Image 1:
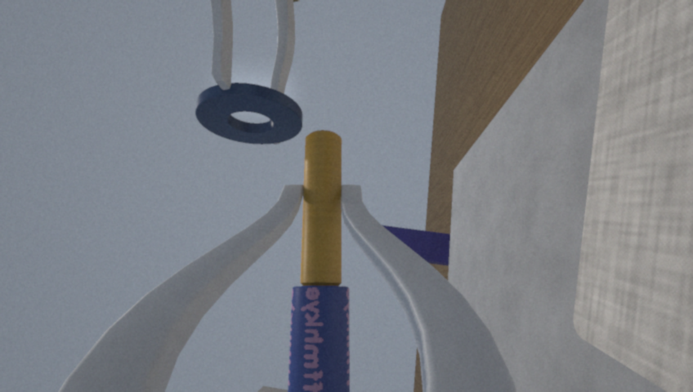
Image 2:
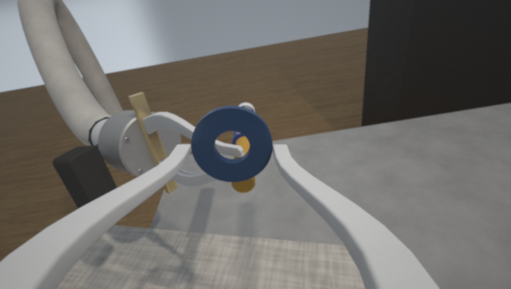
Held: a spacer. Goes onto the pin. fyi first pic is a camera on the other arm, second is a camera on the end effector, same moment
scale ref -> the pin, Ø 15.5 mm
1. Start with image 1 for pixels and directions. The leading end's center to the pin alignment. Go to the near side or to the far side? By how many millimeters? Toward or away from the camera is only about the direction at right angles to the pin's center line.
near side, 6.2 mm
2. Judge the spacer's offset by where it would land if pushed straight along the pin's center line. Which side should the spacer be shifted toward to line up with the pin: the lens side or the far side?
the lens side
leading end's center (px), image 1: (250, 123)
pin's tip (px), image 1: (323, 136)
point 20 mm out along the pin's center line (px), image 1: (324, 95)
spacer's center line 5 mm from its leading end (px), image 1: (251, 112)
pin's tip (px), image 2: (243, 184)
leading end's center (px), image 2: (232, 143)
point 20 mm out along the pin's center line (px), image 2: (242, 203)
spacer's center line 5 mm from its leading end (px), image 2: (232, 147)
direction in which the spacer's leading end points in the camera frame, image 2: [-0.02, -0.40, 0.91]
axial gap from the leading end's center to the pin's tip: 6.8 mm
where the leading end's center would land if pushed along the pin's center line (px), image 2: (233, 139)
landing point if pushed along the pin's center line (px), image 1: (249, 137)
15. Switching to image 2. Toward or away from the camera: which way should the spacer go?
Away from the camera
